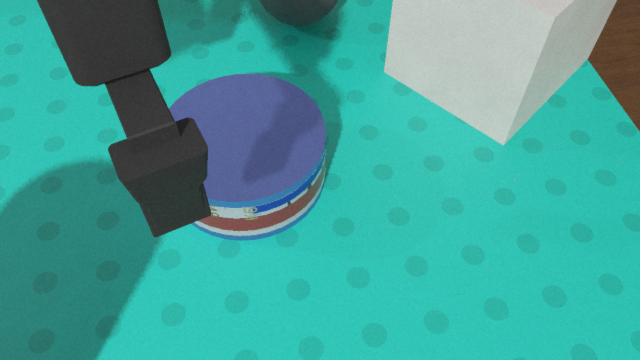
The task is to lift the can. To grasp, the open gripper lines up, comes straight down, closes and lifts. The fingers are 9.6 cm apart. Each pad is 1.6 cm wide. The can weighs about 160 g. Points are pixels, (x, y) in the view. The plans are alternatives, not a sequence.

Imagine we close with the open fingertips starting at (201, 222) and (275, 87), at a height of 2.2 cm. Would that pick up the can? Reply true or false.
true

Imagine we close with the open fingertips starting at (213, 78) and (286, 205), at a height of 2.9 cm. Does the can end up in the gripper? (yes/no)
yes

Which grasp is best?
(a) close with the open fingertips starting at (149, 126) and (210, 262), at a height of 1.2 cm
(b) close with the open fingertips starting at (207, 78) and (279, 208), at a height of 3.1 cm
(b)
